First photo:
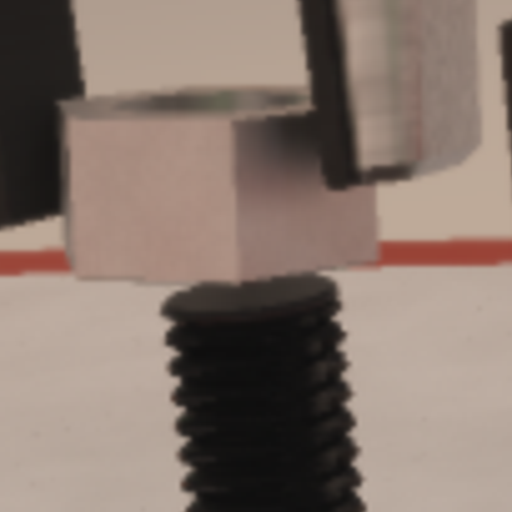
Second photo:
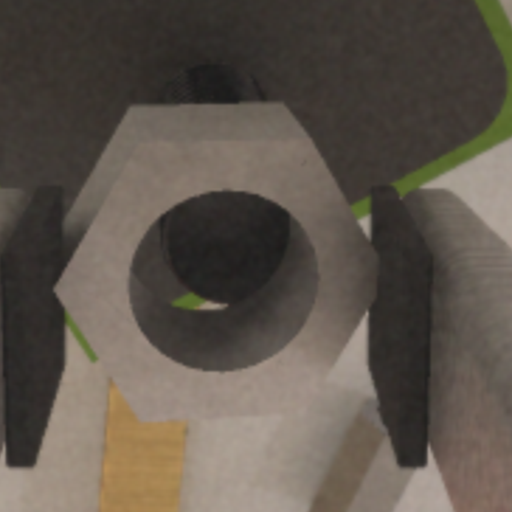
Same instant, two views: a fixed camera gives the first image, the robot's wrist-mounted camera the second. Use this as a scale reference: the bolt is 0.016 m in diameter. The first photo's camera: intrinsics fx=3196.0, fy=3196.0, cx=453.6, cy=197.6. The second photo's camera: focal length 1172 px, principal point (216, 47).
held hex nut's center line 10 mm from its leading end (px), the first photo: (214, 143)
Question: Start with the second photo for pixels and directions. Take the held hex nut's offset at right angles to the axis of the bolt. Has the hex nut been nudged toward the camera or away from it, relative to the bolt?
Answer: Toward it
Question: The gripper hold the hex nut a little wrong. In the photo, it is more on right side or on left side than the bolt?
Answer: Left side
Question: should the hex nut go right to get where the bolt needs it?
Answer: yes
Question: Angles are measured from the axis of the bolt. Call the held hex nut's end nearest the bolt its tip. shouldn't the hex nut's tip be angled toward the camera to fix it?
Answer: yes
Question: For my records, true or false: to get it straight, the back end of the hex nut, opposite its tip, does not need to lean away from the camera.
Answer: False
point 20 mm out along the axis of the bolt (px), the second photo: (259, 333)
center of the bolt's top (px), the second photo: (238, 238)
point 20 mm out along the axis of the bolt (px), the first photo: (222, 60)
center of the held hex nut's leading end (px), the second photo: (206, 229)
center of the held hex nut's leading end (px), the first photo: (219, 258)
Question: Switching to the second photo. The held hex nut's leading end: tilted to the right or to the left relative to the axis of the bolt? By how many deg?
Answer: left, 4°
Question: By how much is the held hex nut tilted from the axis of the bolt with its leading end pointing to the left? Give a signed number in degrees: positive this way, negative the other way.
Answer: 4
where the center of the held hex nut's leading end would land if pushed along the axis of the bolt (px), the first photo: (222, 287)
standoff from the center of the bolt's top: 2.5 mm
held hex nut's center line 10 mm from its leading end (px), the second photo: (219, 267)
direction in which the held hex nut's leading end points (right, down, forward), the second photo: [-0.12, -0.19, 0.97]
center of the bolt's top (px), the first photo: (249, 291)
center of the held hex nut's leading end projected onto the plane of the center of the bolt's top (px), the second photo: (204, 220)
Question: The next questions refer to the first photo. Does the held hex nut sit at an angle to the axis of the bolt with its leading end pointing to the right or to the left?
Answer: left
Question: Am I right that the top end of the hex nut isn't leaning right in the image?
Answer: No
